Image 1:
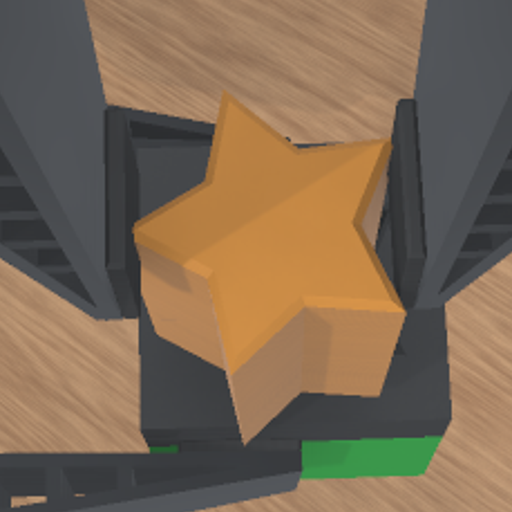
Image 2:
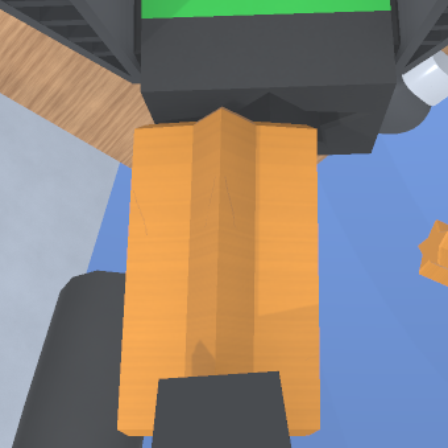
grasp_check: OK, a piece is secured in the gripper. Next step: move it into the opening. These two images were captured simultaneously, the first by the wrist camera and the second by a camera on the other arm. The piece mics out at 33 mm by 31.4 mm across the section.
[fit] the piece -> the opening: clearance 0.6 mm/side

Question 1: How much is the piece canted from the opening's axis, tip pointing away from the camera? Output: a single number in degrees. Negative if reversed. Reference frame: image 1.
+2

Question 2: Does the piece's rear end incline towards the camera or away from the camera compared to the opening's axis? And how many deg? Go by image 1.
2 deg towards

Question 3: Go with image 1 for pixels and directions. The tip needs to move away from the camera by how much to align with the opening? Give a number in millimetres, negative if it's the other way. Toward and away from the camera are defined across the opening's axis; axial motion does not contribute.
+8

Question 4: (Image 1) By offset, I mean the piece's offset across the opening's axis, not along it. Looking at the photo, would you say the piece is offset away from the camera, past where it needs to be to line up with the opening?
No

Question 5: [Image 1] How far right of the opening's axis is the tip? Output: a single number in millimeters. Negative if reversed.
-2
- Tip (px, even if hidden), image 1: (278,331)
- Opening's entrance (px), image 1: (291,280)
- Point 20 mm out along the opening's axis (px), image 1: (292,236)
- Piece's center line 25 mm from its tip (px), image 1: (277,288)
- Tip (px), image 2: (227,132)
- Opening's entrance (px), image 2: (270,126)
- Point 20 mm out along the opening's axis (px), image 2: (273,231)
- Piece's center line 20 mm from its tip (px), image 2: (225,239)
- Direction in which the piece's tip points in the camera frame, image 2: [0.00, -0.94, 0.33]
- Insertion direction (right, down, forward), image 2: [-0.04, -0.94, 0.33]
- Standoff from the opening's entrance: 1 mm
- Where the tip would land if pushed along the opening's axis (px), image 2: (227,124)
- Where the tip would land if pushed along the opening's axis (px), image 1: (278,334)

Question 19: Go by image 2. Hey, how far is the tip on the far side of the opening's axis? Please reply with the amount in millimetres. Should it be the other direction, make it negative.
-2
